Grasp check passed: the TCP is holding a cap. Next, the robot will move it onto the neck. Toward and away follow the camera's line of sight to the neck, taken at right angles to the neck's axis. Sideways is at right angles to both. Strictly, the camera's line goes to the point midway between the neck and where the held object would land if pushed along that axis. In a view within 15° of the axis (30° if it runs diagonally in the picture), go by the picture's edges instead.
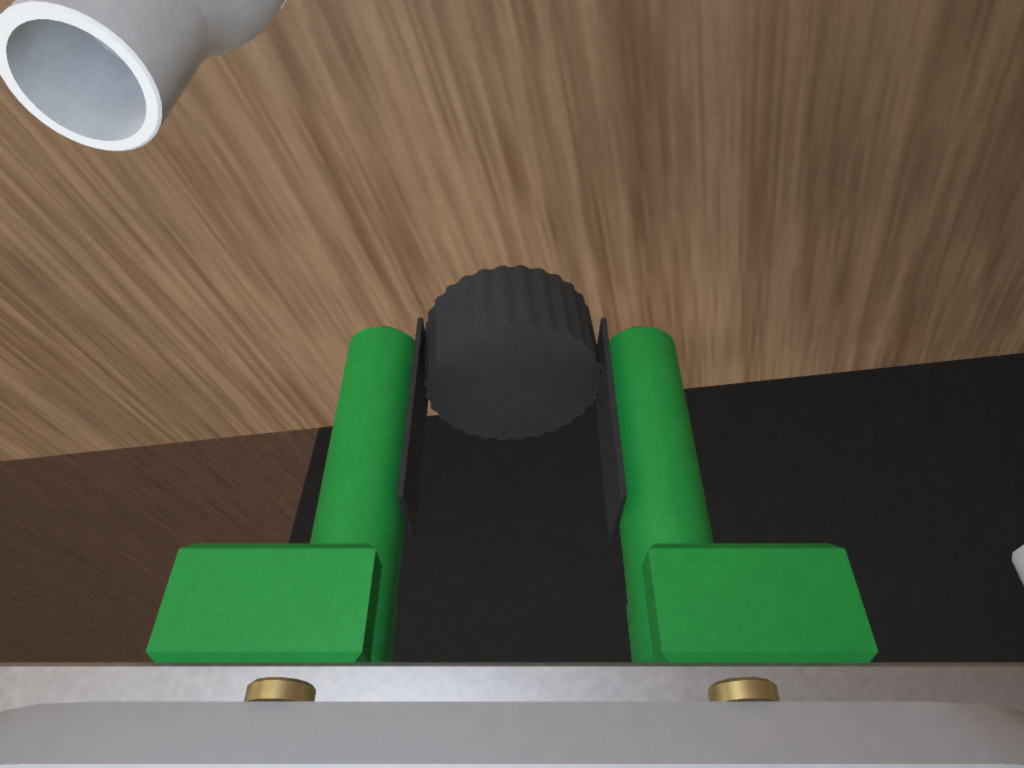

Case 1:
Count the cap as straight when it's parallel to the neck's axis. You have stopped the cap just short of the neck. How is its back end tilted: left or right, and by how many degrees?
Right, 5°
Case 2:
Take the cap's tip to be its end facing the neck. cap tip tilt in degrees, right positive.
-5
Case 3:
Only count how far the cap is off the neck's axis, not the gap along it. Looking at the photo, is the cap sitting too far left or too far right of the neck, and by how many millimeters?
Too far right, 60.0 mm
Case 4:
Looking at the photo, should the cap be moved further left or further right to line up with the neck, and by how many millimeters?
Further left, 60.0 mm
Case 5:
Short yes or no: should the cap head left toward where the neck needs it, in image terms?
Yes
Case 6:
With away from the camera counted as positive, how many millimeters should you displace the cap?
-5.1 mm
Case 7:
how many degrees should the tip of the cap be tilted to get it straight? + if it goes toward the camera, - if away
+6°
